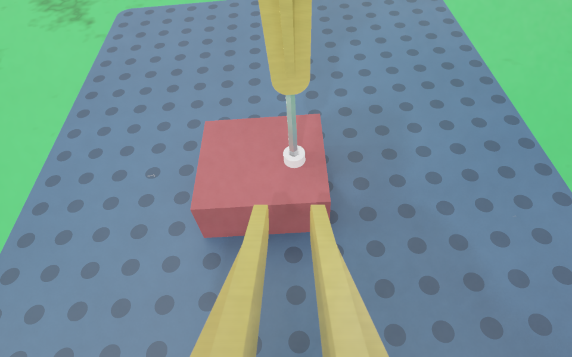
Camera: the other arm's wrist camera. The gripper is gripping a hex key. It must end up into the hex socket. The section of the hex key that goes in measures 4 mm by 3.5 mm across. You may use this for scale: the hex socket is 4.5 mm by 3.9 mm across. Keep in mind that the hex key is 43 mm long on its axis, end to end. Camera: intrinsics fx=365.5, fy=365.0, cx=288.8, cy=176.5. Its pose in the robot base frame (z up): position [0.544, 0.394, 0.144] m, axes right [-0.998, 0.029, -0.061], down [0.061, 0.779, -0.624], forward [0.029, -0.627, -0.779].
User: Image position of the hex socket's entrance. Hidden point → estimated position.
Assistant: [294, 152]
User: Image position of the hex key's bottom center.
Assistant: [293, 149]
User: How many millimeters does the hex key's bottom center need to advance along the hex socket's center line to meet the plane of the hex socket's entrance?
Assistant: 3.1 mm
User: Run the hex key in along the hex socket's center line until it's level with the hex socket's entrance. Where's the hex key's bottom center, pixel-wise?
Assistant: [293, 154]
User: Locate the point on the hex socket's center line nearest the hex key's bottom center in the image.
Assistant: [293, 147]
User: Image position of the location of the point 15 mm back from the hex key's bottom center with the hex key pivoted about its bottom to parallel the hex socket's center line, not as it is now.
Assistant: [291, 123]
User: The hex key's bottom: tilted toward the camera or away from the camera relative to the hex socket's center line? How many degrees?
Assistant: 13 degrees toward
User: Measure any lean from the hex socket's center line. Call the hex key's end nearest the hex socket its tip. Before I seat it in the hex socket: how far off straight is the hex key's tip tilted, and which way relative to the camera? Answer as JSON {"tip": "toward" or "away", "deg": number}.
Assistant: {"tip": "toward", "deg": 13}
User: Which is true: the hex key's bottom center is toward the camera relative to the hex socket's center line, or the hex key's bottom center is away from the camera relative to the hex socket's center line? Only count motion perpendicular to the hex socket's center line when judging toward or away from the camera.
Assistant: toward
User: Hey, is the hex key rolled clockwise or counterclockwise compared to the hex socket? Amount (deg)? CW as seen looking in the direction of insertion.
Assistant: Hard to tell from this view: probably between 20 degrees clockwise and 14 degrees counterclockwise. I'd look again from closer, or from another side.
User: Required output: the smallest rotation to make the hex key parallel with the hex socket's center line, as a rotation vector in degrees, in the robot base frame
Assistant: [-13, 1, 0]
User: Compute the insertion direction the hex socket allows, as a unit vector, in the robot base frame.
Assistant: [0.00, 0.00, -1.00]
